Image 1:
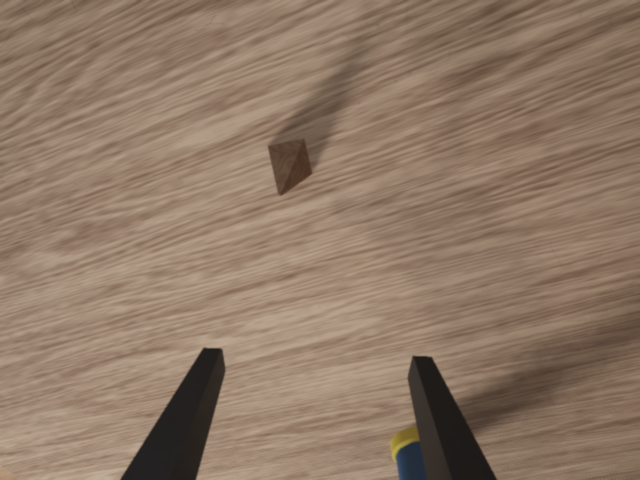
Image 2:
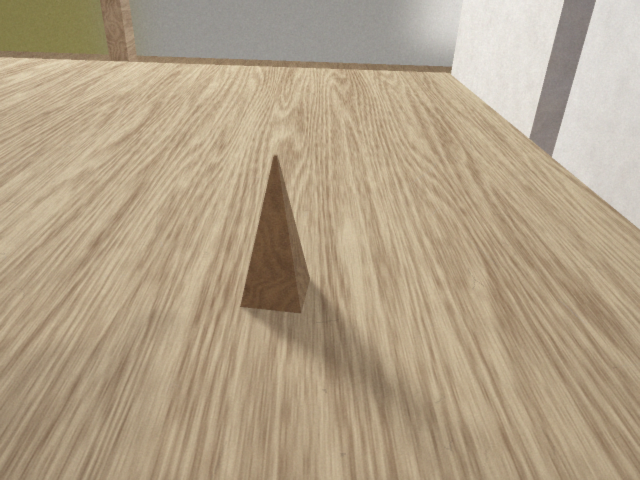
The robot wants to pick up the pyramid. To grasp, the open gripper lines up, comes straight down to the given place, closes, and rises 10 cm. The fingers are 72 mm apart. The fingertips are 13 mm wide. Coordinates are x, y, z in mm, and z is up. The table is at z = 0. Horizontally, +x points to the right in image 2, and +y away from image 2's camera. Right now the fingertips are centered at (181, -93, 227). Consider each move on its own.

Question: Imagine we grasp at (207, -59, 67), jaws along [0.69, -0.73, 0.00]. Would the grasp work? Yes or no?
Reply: No

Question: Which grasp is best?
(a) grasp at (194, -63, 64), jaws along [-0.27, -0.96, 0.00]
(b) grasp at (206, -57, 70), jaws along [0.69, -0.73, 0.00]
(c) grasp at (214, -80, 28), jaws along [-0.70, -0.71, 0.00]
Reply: (a)

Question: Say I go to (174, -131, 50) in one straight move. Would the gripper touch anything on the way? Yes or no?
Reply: No
